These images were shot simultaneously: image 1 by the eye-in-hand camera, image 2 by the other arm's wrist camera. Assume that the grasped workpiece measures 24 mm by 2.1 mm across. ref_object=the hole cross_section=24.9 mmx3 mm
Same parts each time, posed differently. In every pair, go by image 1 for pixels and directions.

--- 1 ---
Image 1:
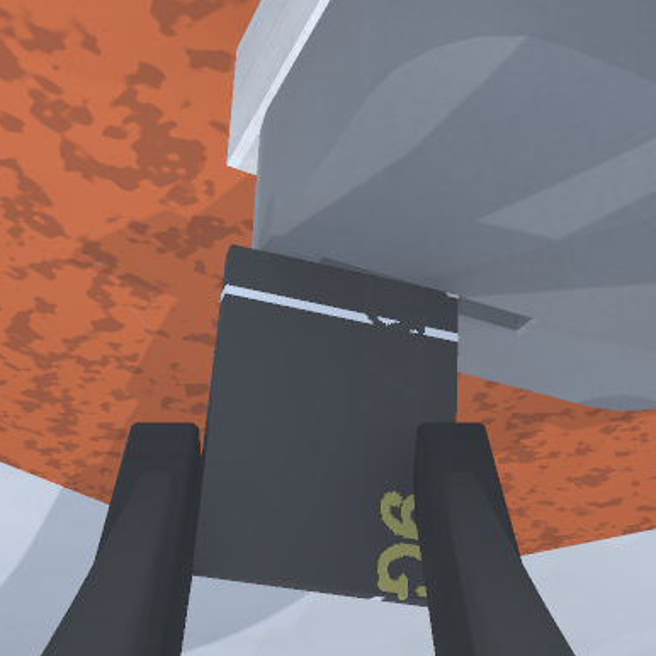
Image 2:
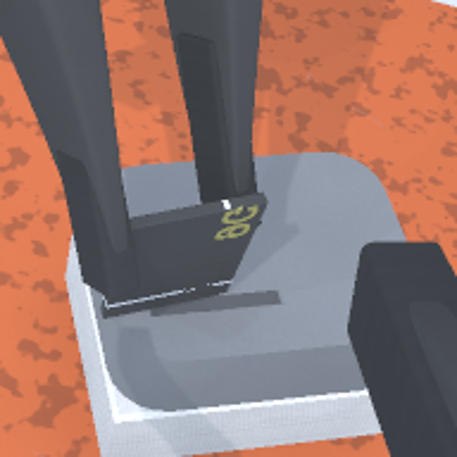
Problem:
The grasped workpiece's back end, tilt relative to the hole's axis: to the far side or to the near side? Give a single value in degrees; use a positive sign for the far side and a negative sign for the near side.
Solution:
+5
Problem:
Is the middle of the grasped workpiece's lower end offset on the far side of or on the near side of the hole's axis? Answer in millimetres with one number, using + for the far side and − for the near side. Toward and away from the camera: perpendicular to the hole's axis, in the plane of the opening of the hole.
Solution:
-5
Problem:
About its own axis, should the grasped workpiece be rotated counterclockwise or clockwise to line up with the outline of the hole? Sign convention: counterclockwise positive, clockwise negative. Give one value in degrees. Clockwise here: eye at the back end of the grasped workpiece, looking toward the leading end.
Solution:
-7
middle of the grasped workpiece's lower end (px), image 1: (344, 273)
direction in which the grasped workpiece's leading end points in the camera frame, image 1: [0.07, -0.92, 0.38]

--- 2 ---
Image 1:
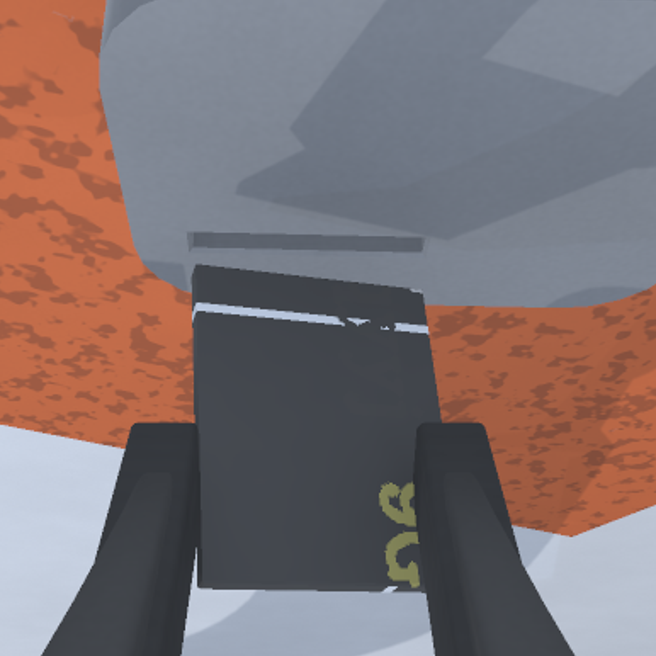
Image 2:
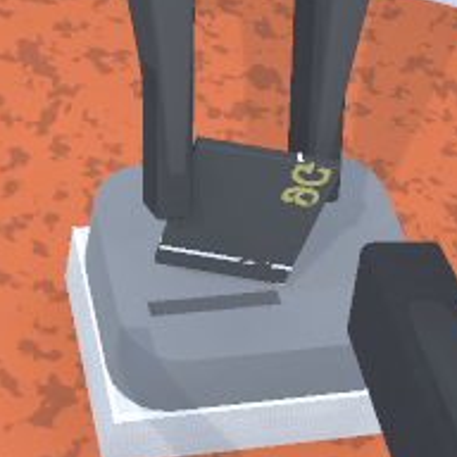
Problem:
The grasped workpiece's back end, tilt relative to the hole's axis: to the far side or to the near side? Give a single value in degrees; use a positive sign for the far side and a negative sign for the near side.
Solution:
-1
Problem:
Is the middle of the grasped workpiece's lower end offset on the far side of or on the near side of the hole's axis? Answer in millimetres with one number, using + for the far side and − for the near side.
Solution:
-3
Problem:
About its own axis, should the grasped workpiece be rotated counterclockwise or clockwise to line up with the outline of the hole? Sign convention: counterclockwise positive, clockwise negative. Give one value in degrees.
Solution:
+15
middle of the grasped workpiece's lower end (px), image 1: (309, 281)
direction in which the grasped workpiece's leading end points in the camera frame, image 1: [-0.07, -0.89, 0.45]

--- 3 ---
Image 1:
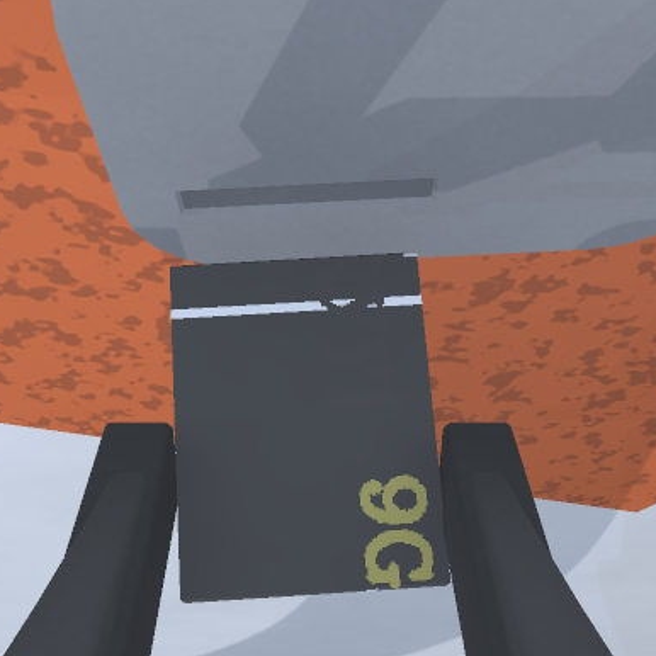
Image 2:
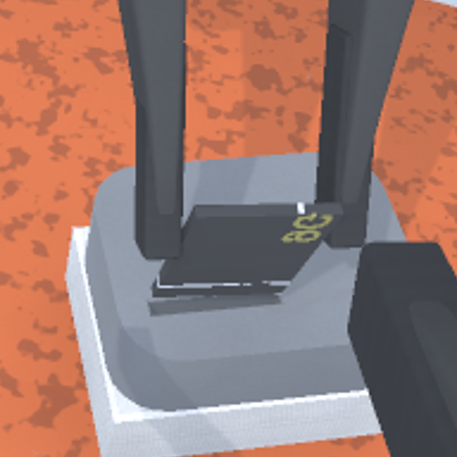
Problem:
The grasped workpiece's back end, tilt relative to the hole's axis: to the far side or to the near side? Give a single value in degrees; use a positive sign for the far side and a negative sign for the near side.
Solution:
+10
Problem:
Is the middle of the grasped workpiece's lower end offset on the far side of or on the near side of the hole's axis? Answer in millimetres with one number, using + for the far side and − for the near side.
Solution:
+2
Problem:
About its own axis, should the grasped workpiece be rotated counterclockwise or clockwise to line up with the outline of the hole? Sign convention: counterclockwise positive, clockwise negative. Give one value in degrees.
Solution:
+3
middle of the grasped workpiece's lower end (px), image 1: (293, 262)
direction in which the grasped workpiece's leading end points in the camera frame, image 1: [-0.07, -0.96, 0.26]

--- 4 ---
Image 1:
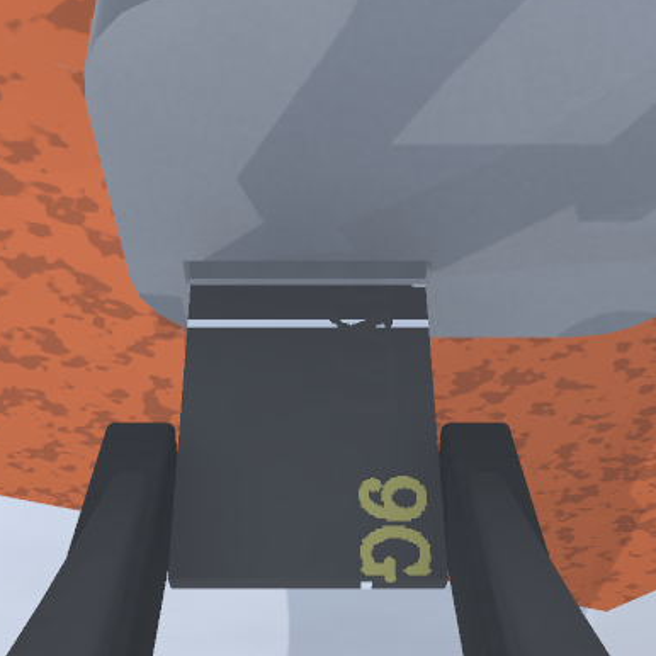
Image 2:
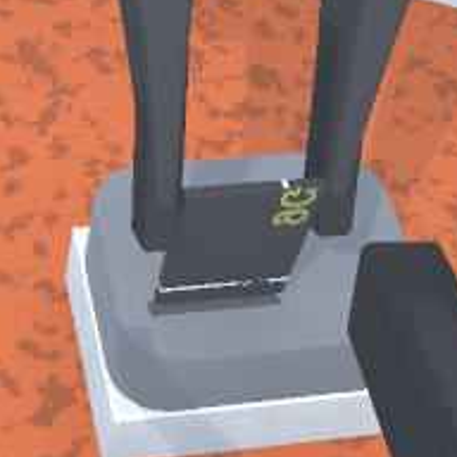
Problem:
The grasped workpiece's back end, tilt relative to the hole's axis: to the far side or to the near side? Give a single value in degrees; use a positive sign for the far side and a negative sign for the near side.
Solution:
0
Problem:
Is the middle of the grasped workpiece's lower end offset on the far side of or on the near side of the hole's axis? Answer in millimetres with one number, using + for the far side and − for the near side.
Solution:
0
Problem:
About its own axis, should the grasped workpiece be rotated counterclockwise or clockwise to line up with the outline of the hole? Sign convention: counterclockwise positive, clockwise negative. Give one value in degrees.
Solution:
0
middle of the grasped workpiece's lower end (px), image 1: (308, 289)
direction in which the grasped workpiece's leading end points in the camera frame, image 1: [0.00, -0.86, 0.51]
